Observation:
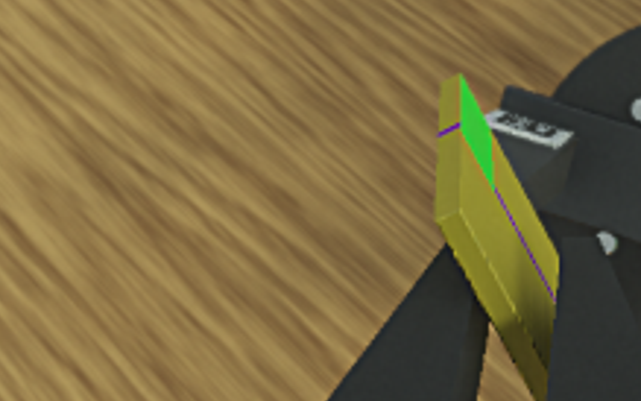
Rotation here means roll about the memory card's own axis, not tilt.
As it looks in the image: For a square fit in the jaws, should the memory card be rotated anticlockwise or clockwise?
clockwise
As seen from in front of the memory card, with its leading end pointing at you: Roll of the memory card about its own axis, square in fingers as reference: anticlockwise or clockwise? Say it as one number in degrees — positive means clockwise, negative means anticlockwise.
+25.8
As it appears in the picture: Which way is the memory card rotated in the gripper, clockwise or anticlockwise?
anticlockwise
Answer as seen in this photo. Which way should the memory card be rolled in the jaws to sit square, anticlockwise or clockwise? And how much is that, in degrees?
clockwise, 25.8 degrees
